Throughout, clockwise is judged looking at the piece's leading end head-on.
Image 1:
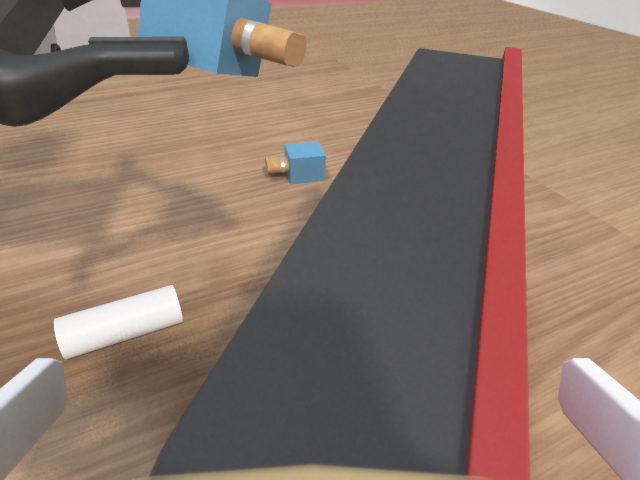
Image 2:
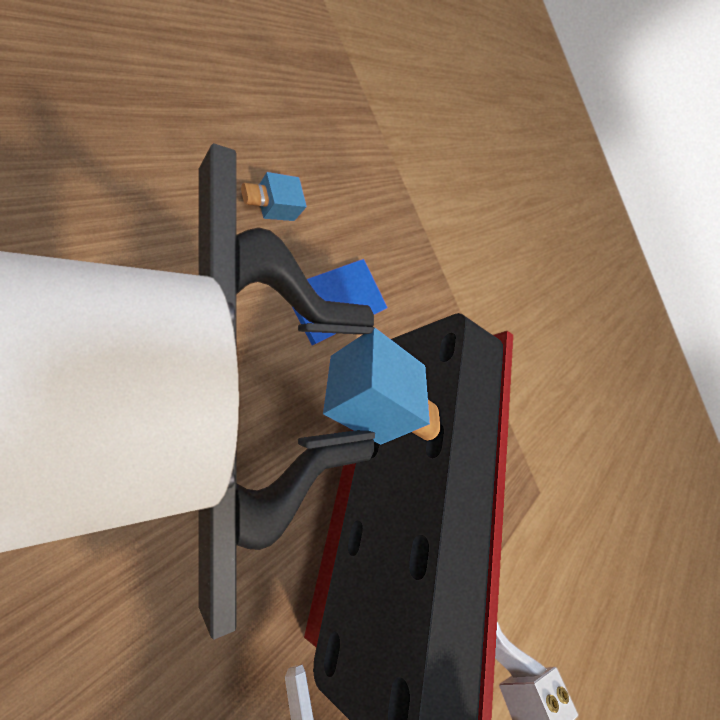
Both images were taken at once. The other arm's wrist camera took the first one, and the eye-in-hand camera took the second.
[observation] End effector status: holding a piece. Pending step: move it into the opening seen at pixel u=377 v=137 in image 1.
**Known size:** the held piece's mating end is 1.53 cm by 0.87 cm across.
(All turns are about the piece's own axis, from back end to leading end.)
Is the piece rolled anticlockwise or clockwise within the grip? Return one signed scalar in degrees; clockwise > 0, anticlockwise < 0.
29.6
